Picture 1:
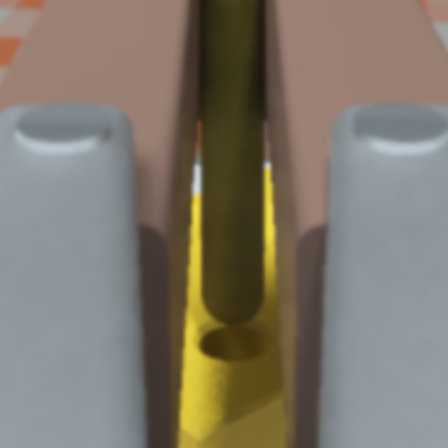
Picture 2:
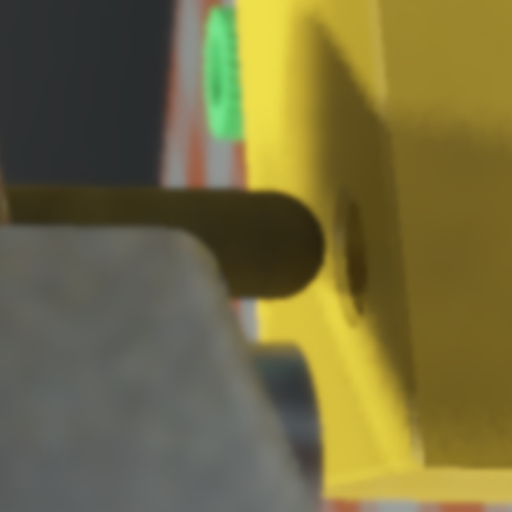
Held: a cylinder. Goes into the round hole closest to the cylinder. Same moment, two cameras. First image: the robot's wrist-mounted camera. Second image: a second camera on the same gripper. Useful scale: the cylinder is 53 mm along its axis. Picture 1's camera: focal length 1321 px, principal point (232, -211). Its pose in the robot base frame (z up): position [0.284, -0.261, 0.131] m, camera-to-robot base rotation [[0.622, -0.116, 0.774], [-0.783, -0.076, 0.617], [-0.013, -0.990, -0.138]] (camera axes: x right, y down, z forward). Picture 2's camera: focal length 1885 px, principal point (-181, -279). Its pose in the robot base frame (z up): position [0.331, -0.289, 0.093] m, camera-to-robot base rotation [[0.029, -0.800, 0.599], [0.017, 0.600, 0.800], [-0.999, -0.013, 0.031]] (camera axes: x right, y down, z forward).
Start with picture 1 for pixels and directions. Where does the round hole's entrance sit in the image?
(232, 338)
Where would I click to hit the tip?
(232, 320)
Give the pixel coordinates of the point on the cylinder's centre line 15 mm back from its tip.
(232, 161)
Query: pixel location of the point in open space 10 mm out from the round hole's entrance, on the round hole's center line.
(231, 230)
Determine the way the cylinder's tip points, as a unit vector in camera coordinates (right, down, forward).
[0.00, 0.98, 0.18]
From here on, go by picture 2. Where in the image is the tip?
(323, 244)
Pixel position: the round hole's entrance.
(348, 257)
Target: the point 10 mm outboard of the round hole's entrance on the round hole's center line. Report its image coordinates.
(156, 253)
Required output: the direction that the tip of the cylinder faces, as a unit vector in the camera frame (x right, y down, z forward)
[1.00, 0.02, 0.01]
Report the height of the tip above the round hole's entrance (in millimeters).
1.1
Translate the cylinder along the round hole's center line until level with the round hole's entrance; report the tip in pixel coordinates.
(343, 245)
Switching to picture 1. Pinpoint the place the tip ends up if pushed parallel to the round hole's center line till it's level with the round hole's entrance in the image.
(232, 331)
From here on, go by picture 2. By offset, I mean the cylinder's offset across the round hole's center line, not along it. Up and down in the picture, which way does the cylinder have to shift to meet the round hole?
Down
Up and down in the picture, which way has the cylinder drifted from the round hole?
Up
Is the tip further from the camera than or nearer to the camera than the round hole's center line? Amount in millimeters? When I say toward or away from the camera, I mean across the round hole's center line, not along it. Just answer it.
1.0 mm further
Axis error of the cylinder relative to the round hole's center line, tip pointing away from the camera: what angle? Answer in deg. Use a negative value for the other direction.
3
